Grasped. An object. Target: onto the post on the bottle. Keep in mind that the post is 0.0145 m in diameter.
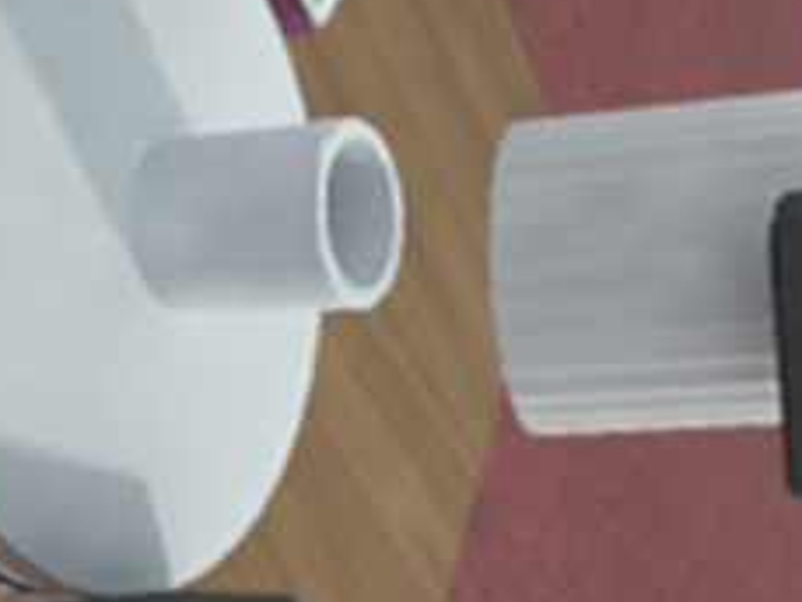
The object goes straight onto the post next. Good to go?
Not yet. Swing the object's rear end 10° nearer to the camera, pivoting on its leading end. Shift the object 5.3 mm toward the top of the picture and 16.0 mm further from the camera. Then slide it straight on.

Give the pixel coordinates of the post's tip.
(361, 213)

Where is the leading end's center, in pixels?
(527, 280)

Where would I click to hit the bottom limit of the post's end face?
(366, 307)

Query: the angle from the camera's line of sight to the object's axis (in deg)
78°

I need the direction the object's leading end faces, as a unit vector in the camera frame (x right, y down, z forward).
[-0.95, 0.04, 0.32]

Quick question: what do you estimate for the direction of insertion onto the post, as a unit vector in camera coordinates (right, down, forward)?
[-0.88, -0.02, 0.47]

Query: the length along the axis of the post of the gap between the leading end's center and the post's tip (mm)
20.0 mm

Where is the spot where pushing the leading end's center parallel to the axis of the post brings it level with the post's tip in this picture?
(260, 292)

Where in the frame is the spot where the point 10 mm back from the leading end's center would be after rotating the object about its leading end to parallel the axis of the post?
(679, 273)
